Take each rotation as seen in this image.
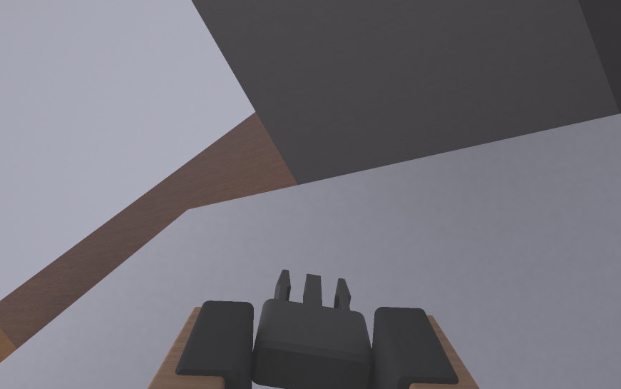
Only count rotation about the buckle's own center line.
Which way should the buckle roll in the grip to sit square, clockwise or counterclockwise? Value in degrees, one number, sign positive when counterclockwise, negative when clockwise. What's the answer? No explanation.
7
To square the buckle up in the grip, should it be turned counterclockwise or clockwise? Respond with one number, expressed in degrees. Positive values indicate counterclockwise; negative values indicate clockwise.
7
